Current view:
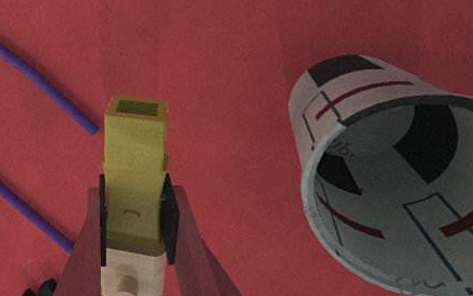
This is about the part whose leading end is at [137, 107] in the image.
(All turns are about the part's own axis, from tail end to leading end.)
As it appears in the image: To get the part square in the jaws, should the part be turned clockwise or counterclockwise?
Counterclockwise

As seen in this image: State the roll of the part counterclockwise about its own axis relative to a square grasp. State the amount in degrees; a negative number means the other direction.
-13

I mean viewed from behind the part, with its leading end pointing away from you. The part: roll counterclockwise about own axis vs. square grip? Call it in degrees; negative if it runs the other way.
13
